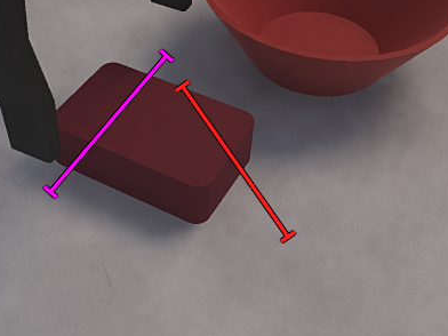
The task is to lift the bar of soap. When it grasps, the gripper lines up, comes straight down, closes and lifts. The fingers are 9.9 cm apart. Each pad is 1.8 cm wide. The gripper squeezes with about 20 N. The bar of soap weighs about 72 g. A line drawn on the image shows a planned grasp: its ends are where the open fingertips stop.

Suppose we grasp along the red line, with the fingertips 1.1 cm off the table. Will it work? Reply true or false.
false
